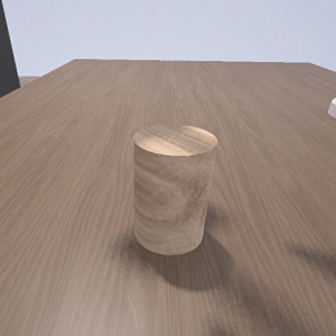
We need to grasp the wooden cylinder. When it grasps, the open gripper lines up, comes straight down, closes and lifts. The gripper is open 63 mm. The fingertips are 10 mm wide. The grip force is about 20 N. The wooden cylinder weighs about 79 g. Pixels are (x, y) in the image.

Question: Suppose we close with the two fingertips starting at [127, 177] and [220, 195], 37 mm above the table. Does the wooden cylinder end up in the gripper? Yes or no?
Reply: Yes
